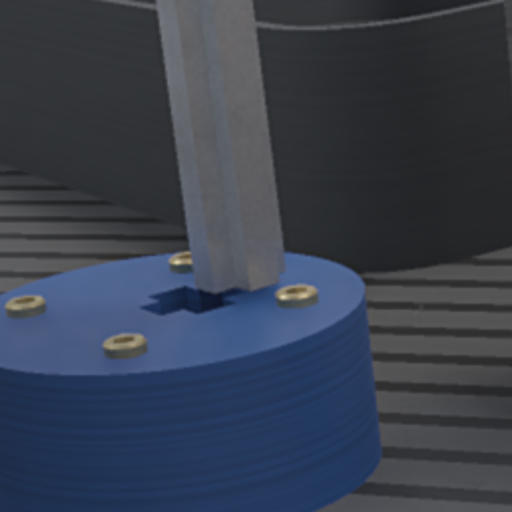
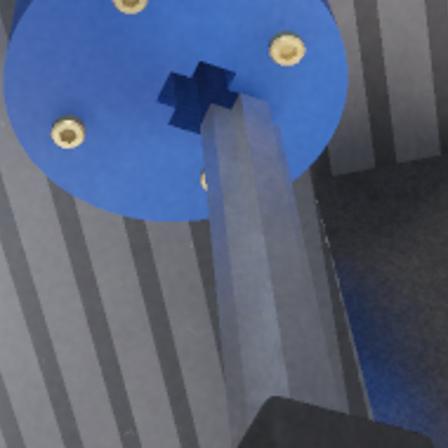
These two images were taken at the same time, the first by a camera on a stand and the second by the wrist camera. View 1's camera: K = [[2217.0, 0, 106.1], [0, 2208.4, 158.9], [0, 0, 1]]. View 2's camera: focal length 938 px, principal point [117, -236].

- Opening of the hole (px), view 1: [191, 299]
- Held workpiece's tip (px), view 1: [241, 280]
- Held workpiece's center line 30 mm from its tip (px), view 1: [210, 44]
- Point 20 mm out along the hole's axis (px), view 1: [172, 142]
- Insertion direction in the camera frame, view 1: [0.13, 0.97, 0.21]
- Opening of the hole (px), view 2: [201, 98]
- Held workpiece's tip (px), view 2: [239, 124]
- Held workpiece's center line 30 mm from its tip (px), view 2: [267, 303]
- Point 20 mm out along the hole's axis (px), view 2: [214, 205]
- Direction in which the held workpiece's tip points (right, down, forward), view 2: [0.01, -0.33, 0.94]
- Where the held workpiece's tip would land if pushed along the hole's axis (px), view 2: [238, 119]
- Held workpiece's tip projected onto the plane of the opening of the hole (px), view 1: [242, 289]
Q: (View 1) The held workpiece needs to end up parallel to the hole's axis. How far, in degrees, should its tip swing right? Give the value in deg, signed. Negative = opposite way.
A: -1
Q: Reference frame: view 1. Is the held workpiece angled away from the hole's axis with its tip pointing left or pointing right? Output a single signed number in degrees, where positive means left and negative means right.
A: -1
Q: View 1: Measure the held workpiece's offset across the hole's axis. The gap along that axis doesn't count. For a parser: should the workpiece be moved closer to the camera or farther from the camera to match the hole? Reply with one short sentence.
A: It should be moved closer to the camera.
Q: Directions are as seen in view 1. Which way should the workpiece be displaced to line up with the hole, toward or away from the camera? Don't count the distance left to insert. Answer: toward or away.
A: toward
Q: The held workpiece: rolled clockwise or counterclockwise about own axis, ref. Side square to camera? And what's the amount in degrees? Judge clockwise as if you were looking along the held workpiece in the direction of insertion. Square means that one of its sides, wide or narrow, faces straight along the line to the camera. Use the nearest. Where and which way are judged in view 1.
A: Counterclockwise, 32 degrees
